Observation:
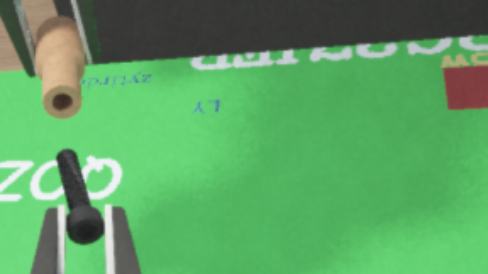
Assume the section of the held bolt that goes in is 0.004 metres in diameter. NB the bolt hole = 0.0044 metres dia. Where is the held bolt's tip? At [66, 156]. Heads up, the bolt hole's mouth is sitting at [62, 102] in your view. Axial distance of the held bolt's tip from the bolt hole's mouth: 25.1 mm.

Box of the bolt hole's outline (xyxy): [51, 93, 72, 111]
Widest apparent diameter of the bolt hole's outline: 21 px
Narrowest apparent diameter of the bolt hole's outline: 18 px
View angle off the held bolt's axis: 36°

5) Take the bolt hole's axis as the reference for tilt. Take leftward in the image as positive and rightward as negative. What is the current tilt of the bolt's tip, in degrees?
7°

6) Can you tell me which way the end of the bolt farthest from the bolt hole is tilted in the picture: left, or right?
Right
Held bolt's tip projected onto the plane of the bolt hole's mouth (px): [63, 86]
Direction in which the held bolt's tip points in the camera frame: [-0.17, -0.63, 0.76]
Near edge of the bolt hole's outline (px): [62, 93]
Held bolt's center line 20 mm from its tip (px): [85, 228]

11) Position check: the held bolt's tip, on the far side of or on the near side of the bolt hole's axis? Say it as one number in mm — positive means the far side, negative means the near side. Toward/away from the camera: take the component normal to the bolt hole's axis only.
-4
